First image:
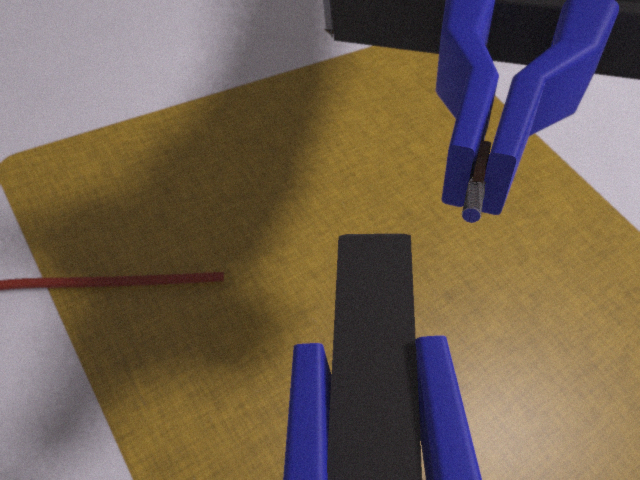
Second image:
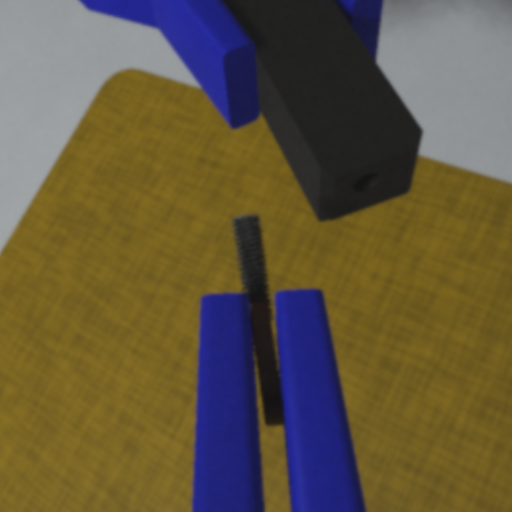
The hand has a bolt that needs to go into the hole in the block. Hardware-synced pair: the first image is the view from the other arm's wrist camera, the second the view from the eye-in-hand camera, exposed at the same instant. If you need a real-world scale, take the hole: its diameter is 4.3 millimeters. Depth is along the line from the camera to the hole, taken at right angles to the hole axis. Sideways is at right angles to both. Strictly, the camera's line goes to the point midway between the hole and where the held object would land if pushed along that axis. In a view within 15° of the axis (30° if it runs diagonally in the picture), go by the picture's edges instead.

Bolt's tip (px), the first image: (471, 215)
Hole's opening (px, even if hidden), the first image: (379, 244)
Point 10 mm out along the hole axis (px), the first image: (379, 208)
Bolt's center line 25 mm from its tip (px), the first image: (481, 160)
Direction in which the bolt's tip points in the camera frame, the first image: [-0.34, 0.58, -0.74]
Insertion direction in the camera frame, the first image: [-0.07, 0.83, -0.55]
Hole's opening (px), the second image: (366, 182)
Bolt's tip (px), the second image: (245, 217)
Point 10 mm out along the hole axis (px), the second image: (400, 239)
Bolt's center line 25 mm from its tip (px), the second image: (273, 415)
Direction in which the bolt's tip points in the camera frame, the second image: [-0.11, -0.95, 0.28]
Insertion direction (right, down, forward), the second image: [-0.31, -0.75, 0.59]
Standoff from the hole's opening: 3 mm
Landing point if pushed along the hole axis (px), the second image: (238, 202)
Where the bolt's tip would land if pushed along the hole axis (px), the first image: (472, 225)
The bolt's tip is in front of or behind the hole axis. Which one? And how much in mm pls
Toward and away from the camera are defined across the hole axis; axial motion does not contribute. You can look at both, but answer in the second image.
In front, 11 mm
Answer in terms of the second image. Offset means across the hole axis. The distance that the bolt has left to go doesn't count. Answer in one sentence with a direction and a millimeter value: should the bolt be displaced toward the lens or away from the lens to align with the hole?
It should be displaced 11 mm away from the lens.
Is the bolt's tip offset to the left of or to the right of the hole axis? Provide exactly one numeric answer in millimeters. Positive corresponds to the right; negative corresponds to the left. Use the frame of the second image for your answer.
-17
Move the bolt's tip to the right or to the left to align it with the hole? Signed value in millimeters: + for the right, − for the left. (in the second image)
17
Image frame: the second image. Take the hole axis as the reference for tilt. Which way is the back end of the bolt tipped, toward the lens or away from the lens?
Away from the lens
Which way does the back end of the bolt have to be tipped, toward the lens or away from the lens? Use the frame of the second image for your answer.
Toward the lens
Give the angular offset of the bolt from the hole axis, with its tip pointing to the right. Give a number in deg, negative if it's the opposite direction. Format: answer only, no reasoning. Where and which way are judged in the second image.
18
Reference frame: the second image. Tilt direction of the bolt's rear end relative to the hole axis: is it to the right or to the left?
Left
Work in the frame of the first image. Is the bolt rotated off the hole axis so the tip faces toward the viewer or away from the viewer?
Toward
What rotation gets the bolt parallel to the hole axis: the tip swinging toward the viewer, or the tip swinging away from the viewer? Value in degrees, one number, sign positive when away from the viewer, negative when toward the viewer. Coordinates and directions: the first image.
21
